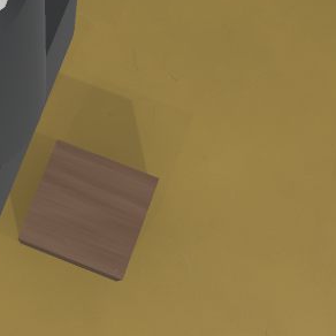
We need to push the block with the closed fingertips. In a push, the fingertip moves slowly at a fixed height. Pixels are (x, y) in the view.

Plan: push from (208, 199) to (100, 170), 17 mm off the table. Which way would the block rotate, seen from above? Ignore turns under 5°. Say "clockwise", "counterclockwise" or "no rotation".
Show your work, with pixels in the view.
In the view, it goes mostly left.
The center of mass is at (87, 212).
The push's line passes above the center of mass.
Pushing left, above the center of mass, turns it counterclockwise.
Answer: counterclockwise
